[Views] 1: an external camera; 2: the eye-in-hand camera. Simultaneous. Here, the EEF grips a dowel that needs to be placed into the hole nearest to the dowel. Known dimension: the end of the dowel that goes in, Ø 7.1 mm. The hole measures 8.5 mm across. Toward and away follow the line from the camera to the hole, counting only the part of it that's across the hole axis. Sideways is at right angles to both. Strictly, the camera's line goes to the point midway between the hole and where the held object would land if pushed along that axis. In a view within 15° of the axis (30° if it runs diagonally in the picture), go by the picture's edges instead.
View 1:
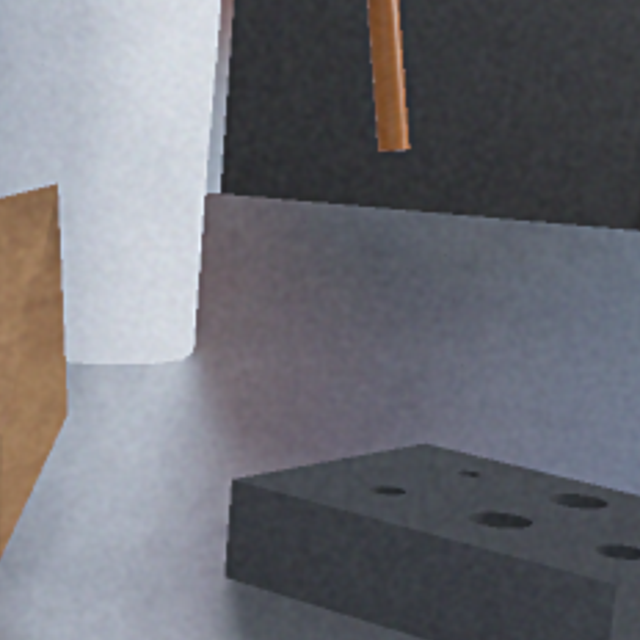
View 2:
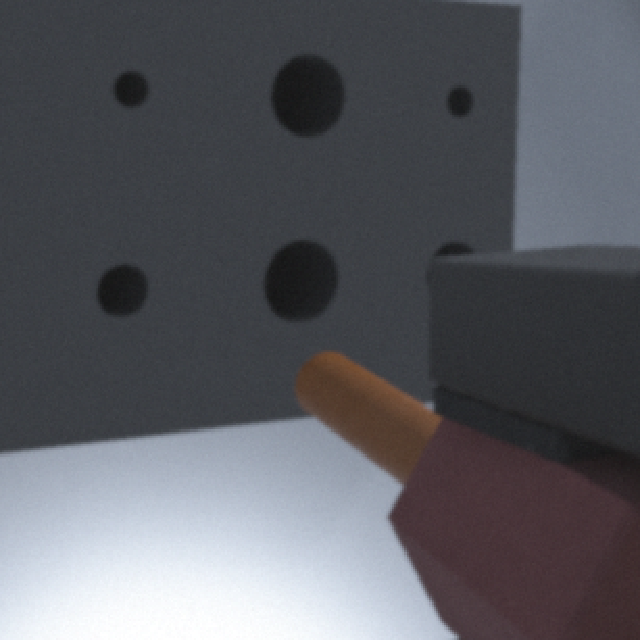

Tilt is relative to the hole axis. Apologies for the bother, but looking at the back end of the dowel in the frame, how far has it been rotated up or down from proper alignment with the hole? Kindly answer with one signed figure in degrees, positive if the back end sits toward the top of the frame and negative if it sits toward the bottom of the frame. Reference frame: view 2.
-5°
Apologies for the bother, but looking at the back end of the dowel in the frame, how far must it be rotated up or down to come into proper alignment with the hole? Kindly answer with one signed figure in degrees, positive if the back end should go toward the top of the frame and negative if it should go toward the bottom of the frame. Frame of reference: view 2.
+5°
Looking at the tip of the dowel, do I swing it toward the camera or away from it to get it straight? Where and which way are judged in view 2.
Toward
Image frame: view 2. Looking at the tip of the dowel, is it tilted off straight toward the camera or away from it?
Away
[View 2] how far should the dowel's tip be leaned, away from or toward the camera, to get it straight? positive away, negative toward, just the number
-10°
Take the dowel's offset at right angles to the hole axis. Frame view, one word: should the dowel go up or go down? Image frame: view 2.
up
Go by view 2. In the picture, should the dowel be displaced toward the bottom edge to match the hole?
No
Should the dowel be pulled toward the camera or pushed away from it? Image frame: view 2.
pushed
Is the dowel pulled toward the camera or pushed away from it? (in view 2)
pulled
